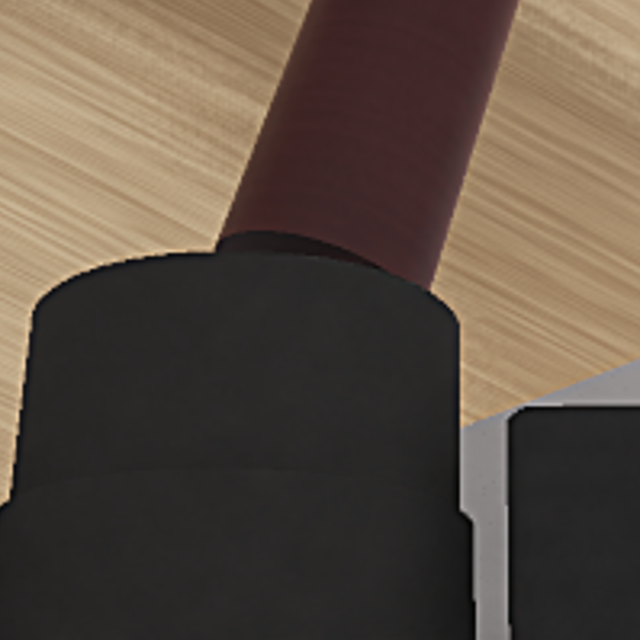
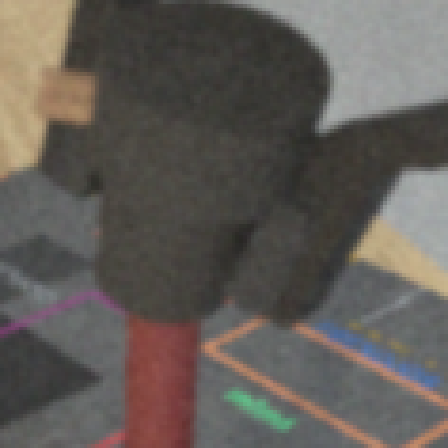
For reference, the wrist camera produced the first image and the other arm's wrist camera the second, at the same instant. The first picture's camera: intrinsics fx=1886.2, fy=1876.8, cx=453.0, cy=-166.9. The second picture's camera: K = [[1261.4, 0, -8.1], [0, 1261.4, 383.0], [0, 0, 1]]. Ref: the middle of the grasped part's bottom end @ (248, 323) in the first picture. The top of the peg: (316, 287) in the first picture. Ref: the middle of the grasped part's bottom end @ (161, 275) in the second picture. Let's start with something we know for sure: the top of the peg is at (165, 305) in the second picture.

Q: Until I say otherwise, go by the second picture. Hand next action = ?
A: Swing the grasped part's back end 9° left and 14° away from the camera, pivoting on its leading end. Move the grasped part 1 mm right and 3 mm towards the camera. Then slide it straight on.

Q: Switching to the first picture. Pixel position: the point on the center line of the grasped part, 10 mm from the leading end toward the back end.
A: (236, 527)

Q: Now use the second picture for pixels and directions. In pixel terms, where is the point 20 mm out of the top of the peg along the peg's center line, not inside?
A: (170, 185)

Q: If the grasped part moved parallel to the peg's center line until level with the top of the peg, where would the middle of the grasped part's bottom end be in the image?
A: (160, 295)

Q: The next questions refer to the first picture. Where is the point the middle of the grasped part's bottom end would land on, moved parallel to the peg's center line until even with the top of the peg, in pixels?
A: (271, 260)
